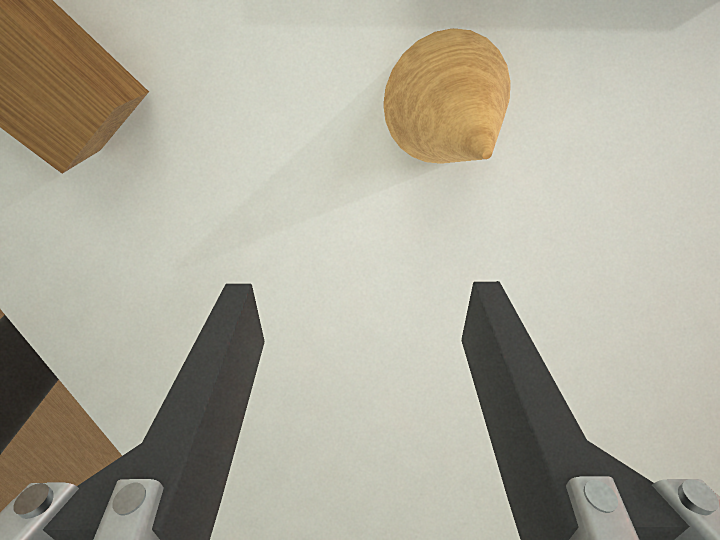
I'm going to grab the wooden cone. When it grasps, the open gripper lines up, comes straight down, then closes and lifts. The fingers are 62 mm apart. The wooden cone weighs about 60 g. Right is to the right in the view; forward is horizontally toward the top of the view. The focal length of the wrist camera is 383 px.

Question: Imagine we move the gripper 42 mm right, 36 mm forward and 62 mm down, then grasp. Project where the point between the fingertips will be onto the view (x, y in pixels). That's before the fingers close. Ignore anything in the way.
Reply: (474, 129)

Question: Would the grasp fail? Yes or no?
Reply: No

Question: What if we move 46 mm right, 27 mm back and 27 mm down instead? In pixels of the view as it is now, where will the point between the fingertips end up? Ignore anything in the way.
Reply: (477, 318)

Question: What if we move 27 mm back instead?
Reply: (362, 373)

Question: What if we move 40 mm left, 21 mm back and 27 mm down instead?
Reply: (258, 307)

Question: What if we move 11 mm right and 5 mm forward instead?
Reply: (401, 302)
